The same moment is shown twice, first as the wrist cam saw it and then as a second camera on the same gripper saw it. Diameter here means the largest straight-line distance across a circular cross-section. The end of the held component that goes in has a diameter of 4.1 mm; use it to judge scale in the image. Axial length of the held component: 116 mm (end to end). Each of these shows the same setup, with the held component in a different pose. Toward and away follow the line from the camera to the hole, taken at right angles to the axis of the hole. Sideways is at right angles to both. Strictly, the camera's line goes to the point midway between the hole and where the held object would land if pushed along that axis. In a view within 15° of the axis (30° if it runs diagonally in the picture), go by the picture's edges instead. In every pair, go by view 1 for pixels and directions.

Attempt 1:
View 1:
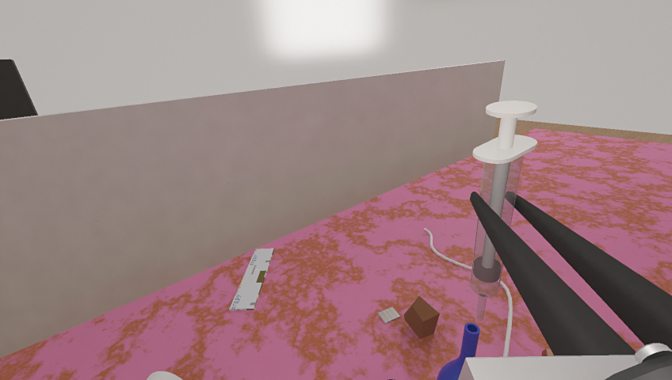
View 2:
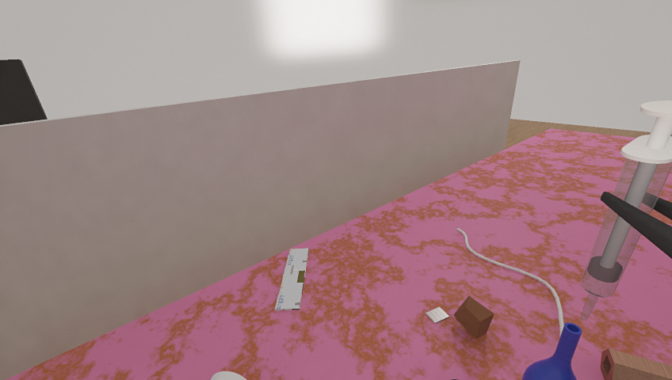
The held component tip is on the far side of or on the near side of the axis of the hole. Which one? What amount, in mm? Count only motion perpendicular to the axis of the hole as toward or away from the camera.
1 mm to the near side
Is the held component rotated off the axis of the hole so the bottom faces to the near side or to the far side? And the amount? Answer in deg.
8° to the far side
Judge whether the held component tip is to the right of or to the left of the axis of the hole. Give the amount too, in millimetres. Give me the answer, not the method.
3 mm right
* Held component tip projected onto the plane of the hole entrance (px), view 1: [477, 331]
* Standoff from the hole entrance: 10 mm

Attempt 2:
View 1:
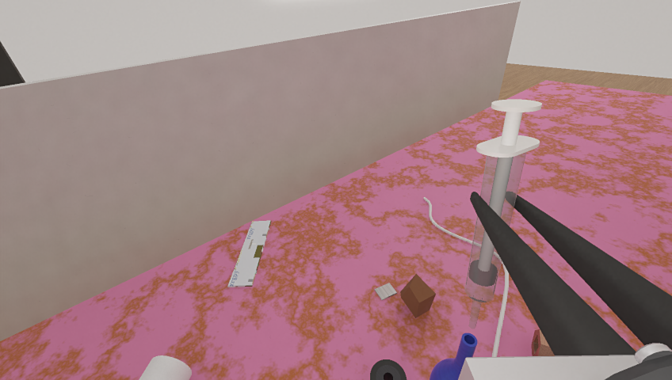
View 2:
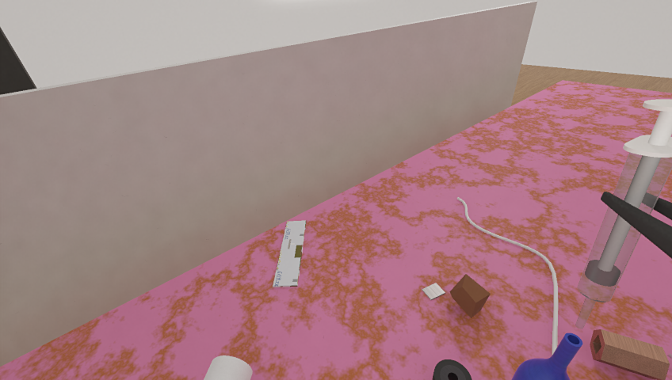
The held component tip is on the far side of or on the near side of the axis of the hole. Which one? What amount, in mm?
1 mm to the far side
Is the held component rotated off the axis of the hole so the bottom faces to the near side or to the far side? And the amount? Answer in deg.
6° to the near side
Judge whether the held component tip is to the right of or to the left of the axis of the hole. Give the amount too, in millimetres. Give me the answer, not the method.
1 mm left
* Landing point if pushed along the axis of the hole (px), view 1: [468, 337]
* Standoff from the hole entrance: 10 mm
